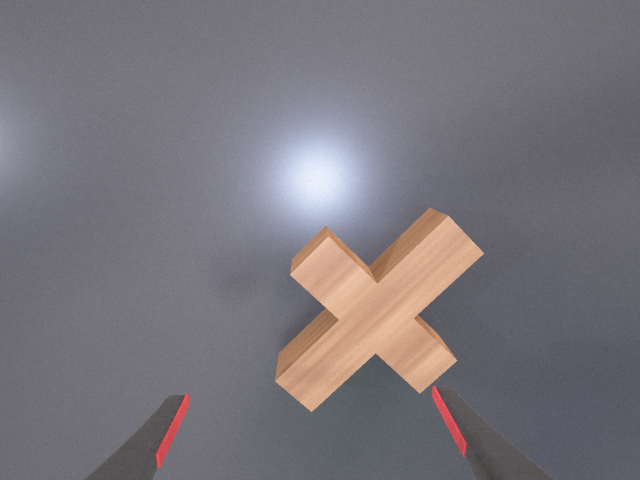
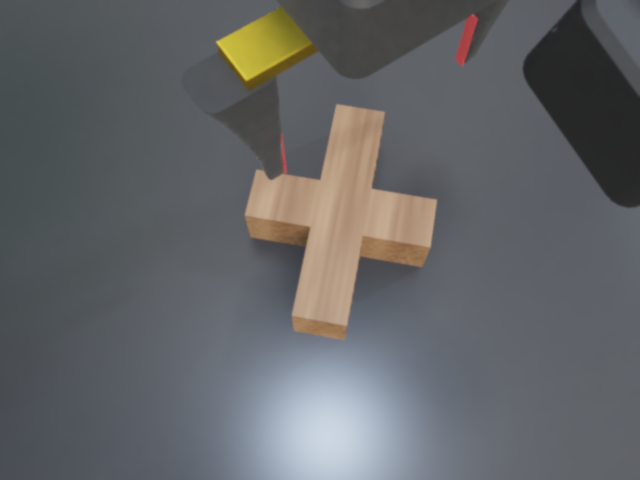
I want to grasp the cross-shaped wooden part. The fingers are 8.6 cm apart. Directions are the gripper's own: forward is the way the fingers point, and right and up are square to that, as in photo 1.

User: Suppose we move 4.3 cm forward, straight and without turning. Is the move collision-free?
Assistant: No
